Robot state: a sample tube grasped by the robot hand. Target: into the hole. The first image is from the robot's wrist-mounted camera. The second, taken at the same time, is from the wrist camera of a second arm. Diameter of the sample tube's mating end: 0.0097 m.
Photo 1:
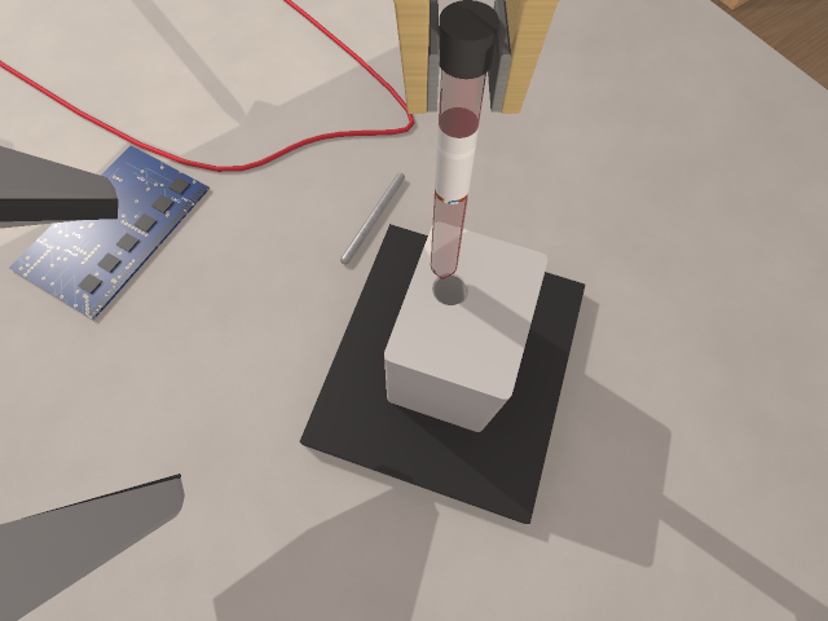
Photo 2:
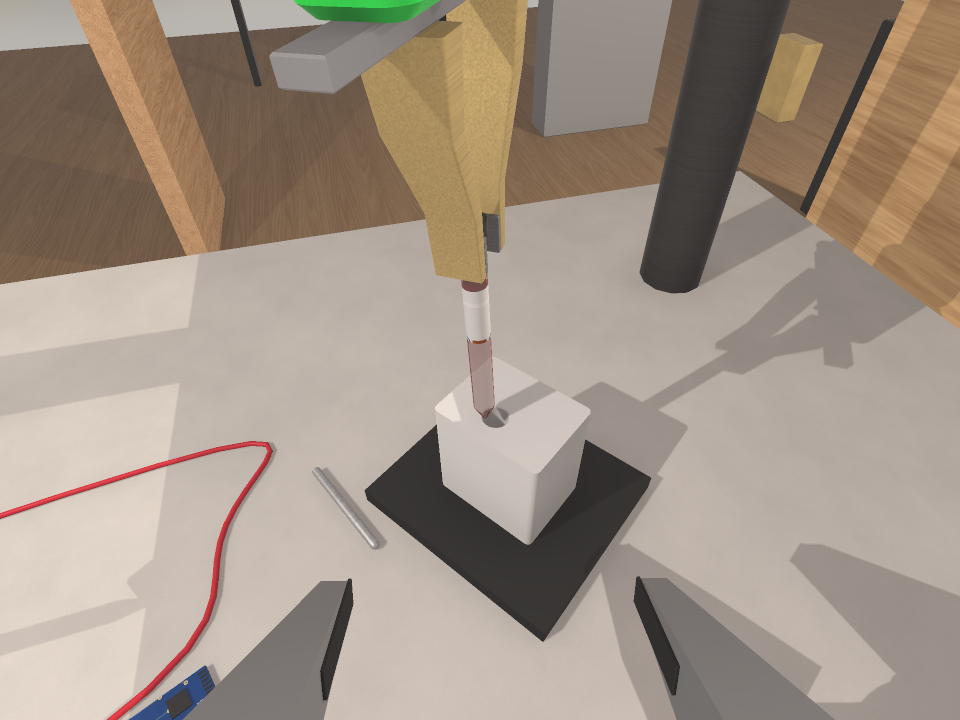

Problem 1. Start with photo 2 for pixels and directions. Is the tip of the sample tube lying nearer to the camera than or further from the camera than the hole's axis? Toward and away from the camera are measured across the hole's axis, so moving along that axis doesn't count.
Nearer
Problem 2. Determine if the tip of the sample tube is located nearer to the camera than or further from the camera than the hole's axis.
Nearer
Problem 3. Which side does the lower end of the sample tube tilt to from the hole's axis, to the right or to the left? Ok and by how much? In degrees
2.6 deg right
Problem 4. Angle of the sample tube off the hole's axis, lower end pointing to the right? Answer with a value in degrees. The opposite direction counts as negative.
2.6
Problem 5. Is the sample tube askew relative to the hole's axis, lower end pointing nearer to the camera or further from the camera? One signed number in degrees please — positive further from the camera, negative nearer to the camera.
1.0
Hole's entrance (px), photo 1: (450, 289)
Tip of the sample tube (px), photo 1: (442, 276)
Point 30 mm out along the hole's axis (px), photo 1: (459, 249)
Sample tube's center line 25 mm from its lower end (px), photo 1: (446, 240)
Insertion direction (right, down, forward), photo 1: [-0.03, 0.39, 0.92]
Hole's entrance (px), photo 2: (495, 416)
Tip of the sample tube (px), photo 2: (485, 416)
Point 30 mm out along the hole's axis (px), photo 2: (496, 372)
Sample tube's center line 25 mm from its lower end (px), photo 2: (482, 380)
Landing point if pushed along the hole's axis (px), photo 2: (485, 418)
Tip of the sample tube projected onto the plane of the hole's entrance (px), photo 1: (442, 278)
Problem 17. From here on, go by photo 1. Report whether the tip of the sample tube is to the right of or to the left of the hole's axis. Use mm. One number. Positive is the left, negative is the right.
3.8
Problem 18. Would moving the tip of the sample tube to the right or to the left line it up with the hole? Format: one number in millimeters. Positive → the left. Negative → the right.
-3.8
